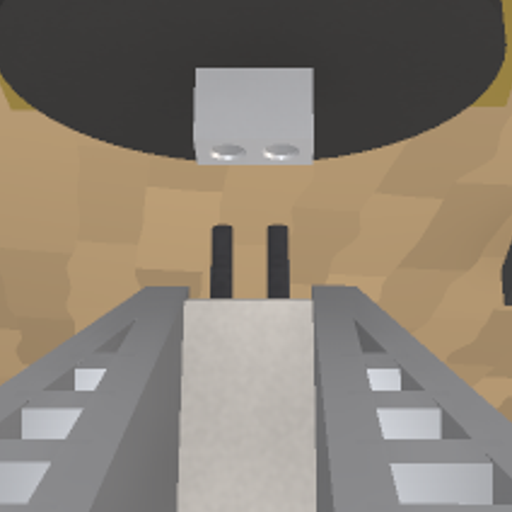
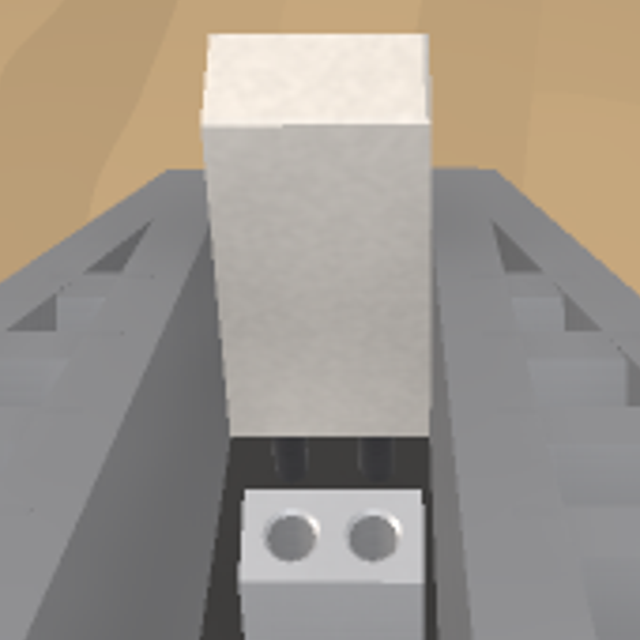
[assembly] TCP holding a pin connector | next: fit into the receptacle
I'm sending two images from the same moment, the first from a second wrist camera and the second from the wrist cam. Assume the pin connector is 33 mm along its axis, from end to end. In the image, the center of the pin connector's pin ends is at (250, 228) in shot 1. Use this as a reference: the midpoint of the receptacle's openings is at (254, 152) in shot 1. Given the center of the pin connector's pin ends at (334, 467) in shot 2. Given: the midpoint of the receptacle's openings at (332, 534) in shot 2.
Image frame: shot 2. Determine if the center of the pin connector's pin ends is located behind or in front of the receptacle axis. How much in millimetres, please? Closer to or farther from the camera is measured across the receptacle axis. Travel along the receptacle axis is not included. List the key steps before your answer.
Shot 2: tip at (334, 467), receptacle at (332, 534)
Shot 1: tip at (250, 228), receptacle at (254, 152)
Let g be the gap along the axis, d the offset away from shot 2's camera, and s the offset to the right in shot 2
s ≈ 0.3 mm
In shot 2 it looks 3.7 mm out along the axis: 0.51 g + 0.86 d = 3.7
In shot 1 it looks 6.9 mm out along the axis: 0.92 g + 0.4 d + 0.04 s = 6.9
Solving: g = 7.6 mm, d = -0.2 mm
So: in front, 0.2 mm
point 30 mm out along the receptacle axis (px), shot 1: (252, 488)
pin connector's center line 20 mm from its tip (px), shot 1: (248, 458)
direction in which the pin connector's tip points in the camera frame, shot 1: [0.00, -0.86, 0.51]
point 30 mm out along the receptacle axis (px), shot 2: (318, 218)
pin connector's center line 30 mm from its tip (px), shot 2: (319, 121)
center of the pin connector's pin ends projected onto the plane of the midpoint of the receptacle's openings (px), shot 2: (337, 539)
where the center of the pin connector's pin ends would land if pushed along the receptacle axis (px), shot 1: (250, 150)
